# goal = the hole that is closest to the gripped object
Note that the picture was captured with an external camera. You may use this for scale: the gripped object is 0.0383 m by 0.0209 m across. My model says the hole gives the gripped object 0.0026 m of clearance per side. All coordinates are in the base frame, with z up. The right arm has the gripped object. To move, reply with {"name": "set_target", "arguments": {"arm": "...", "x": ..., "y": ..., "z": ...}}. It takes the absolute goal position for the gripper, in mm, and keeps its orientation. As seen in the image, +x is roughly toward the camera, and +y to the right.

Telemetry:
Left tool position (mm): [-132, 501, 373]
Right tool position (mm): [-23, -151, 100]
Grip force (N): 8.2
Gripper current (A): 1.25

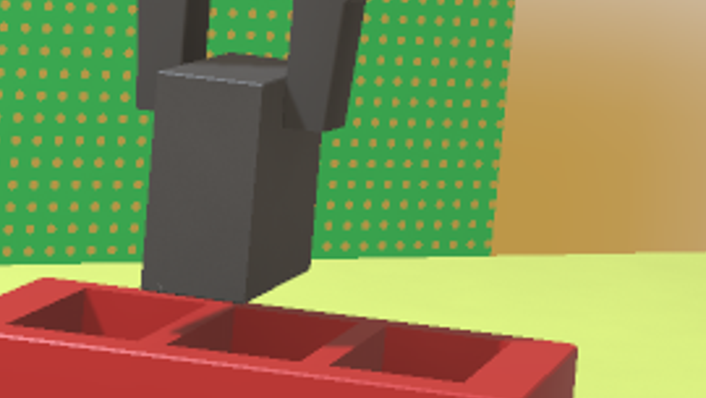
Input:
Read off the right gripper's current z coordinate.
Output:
100 mm
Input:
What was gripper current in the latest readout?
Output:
1.25 A
